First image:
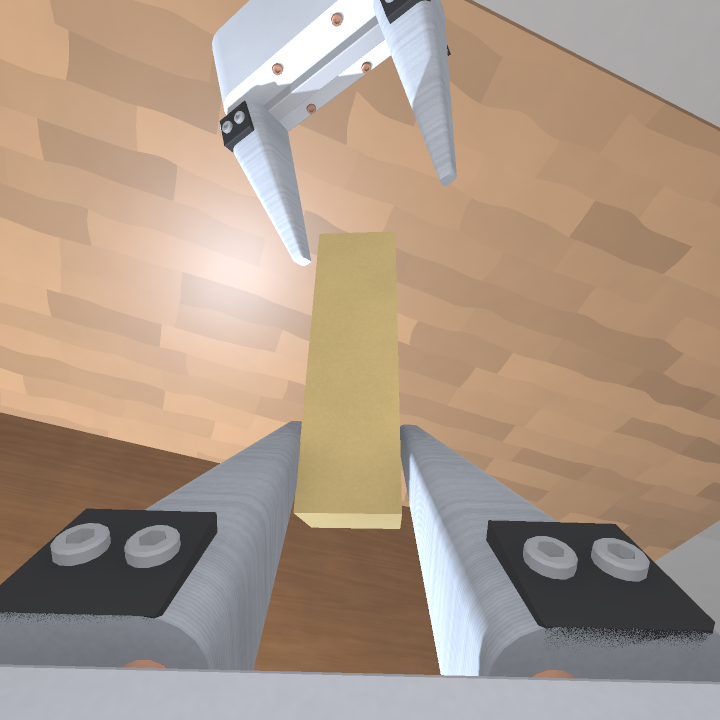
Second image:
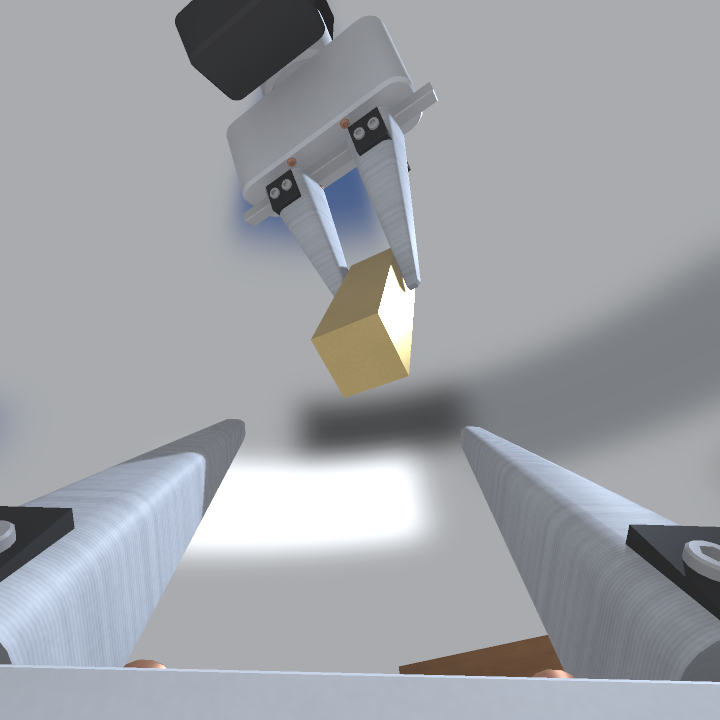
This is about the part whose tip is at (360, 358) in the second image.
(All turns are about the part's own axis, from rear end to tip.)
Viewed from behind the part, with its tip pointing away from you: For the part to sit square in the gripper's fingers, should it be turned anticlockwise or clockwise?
clockwise

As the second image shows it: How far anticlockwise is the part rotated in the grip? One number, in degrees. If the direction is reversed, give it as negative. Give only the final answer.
-5

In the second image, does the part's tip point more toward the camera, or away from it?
toward
